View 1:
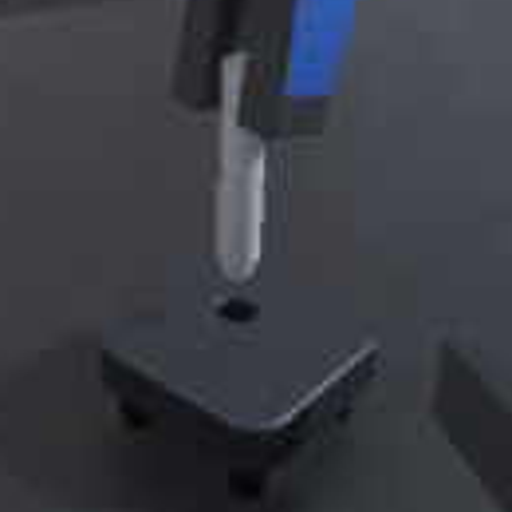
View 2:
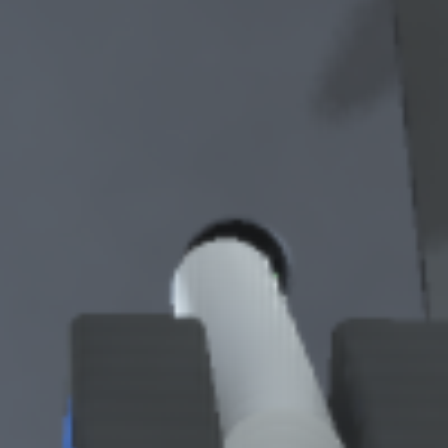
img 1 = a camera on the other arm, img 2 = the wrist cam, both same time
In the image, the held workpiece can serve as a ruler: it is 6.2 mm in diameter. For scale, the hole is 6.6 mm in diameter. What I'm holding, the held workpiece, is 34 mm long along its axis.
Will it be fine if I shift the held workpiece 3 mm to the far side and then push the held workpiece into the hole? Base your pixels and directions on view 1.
Yes. It's already straight, so go ahead.
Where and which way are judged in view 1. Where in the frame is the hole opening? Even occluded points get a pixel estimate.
[236, 309]
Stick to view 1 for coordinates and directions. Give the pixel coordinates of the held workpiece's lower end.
[237, 276]
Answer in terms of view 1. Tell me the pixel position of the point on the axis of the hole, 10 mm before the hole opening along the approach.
[238, 252]
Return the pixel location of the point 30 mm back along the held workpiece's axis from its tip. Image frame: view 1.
[244, 89]
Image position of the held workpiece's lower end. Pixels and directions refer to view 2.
[219, 274]
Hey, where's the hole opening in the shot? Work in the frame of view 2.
[236, 273]
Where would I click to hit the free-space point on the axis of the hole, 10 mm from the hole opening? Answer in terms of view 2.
[252, 318]
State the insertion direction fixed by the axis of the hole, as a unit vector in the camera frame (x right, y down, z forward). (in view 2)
[-0.02, -0.02, 1.00]
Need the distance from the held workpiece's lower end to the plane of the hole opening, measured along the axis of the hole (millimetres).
7 mm
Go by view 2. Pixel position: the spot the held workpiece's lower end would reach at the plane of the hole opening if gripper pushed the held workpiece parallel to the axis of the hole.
[209, 243]
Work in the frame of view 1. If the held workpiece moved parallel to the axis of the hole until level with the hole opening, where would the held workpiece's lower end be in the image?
[236, 318]
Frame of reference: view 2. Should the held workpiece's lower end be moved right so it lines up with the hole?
yes
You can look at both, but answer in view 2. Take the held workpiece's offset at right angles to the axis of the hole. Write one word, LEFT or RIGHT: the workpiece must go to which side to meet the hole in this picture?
RIGHT
